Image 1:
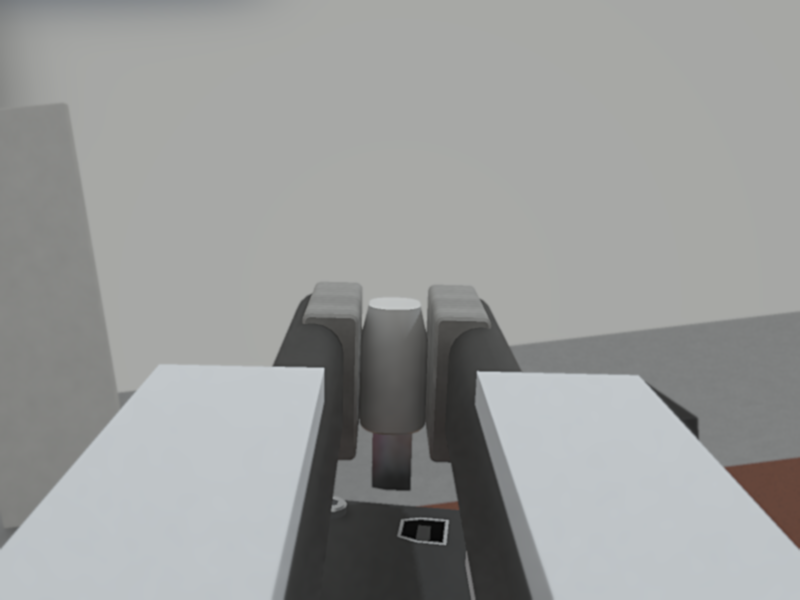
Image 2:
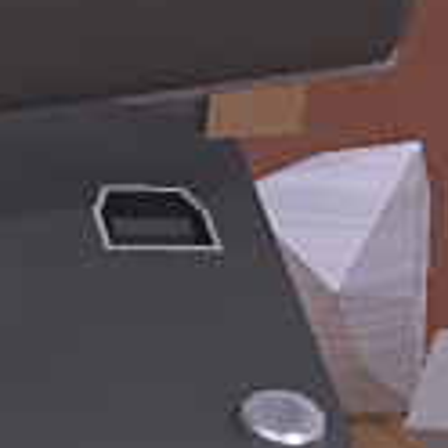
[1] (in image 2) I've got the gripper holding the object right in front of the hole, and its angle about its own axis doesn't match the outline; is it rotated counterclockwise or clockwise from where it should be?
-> It's rotated 8° counterclockwise from where it should be.
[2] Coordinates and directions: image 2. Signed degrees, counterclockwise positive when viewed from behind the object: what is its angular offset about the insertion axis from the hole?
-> +8
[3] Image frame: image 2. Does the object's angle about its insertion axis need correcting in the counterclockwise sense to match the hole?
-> No.
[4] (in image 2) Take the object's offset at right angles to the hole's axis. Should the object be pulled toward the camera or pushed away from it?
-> pulled
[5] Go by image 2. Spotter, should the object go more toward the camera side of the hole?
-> Yes
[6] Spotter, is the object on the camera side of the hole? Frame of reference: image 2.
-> No
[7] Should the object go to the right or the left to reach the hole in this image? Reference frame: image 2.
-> The left
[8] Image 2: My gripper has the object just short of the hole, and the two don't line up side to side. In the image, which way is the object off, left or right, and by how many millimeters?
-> Right, 5 mm
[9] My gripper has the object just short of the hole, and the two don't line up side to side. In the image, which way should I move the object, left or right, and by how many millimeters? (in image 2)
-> Left, 5 mm
